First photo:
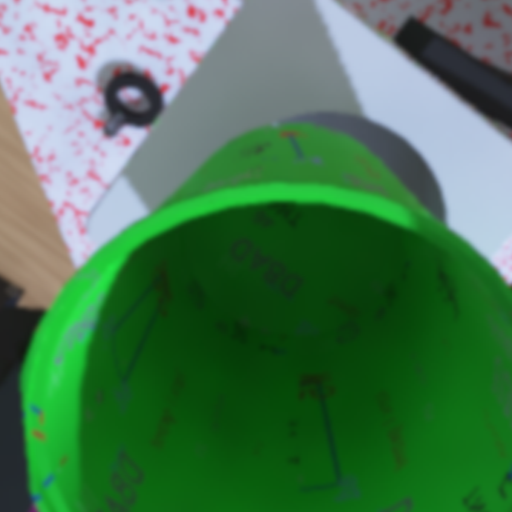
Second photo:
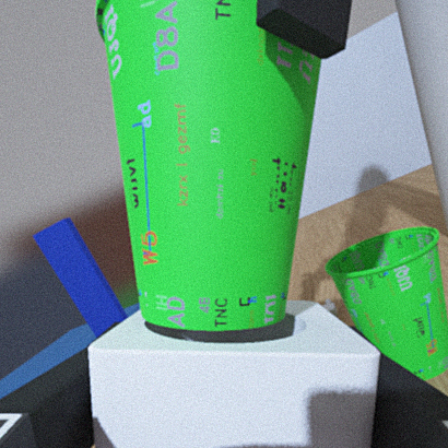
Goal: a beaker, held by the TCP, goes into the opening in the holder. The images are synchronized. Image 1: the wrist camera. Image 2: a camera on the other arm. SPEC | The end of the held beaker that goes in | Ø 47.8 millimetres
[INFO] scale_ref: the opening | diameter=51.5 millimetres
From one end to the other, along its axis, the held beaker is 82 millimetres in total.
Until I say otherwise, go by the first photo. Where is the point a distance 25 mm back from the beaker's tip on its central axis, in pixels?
x=292, y=276
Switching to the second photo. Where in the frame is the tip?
x=214, y=312
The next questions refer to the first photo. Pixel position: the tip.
x=293, y=234
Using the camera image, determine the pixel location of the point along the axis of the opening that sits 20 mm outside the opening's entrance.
x=329, y=264
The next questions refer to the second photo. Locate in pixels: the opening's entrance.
x=226, y=320
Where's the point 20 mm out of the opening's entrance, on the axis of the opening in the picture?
x=227, y=258
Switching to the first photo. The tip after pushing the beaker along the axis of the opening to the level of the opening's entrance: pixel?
x=293, y=232
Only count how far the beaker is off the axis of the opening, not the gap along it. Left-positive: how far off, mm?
6.9 mm
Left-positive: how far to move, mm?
-6.9 mm
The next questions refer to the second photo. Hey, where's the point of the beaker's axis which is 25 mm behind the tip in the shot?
x=214, y=237
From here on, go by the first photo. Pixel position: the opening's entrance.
x=326, y=232
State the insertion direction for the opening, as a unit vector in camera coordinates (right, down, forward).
[-0.01, -0.33, 0.94]
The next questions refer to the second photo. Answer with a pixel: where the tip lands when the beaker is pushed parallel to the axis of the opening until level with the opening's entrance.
x=214, y=316
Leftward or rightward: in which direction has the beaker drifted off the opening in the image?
Leftward
